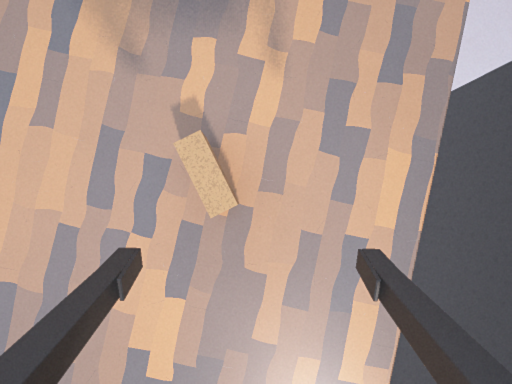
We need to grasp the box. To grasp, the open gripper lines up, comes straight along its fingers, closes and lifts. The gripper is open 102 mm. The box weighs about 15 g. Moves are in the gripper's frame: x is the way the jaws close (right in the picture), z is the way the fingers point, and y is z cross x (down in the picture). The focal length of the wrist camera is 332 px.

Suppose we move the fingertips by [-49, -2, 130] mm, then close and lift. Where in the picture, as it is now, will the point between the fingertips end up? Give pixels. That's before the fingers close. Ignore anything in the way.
[192, 174]

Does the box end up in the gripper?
Yes.
